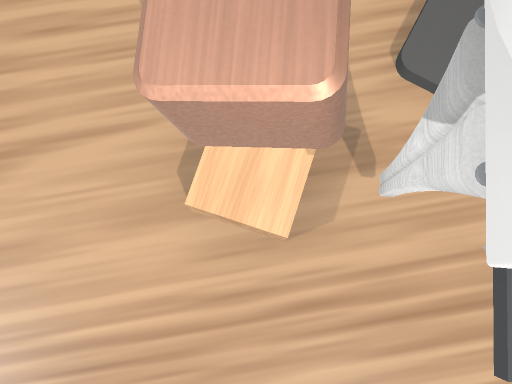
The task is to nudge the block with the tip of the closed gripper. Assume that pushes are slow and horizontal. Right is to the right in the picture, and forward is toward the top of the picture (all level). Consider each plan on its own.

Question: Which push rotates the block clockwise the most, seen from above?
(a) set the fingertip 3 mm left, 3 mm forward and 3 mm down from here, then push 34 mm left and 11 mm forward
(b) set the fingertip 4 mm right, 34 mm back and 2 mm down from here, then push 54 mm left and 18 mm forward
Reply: (b)

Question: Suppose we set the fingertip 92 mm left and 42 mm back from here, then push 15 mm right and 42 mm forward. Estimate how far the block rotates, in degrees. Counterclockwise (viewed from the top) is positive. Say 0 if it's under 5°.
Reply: -22

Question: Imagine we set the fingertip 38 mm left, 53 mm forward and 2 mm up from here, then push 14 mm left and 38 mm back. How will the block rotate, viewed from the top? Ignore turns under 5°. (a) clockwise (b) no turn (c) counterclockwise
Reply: b
